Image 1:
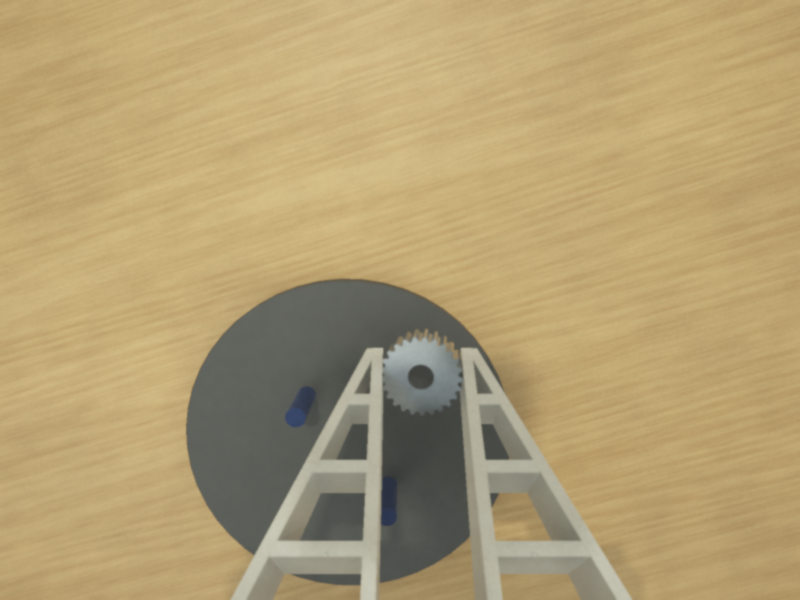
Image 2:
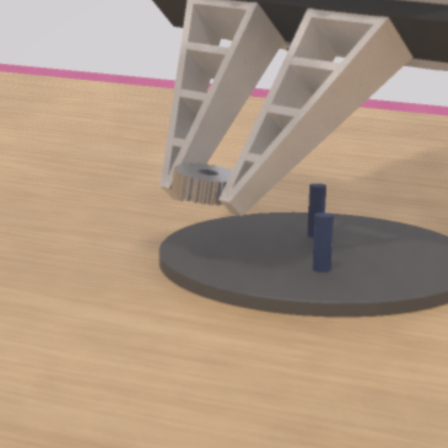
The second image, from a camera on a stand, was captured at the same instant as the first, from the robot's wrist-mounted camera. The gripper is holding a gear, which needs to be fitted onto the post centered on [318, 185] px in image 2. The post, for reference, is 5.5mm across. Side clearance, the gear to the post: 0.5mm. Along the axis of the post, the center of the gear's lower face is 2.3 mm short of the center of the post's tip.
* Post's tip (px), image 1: [386, 517]
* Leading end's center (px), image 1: [422, 366]
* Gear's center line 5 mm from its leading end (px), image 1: [421, 374]
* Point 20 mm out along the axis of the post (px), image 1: [384, 567]
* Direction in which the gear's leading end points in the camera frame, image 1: [0.11, -0.22, 0.97]
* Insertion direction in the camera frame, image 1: [0.00, -0.17, 0.99]
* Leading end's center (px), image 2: [204, 195]
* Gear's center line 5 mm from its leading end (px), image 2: [207, 179]
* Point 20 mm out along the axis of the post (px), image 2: [321, 123]
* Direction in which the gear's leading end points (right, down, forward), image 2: [-0.14, 0.93, 0.34]
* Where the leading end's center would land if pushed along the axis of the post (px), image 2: [204, 202]
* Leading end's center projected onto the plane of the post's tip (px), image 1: [422, 364]
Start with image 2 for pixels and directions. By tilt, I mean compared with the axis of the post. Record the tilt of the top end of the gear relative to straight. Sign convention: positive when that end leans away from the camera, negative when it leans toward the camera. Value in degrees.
-1.8°
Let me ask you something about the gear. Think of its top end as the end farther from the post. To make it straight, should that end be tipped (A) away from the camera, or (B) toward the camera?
A
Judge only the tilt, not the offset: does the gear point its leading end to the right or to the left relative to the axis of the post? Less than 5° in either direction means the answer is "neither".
Left
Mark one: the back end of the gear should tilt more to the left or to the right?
left
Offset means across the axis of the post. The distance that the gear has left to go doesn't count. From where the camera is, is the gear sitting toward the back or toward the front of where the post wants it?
front
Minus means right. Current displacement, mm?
34.8 mm
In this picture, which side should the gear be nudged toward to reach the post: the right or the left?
It should be nudged toward the right.
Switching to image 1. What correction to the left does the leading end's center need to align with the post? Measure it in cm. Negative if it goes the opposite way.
1.03
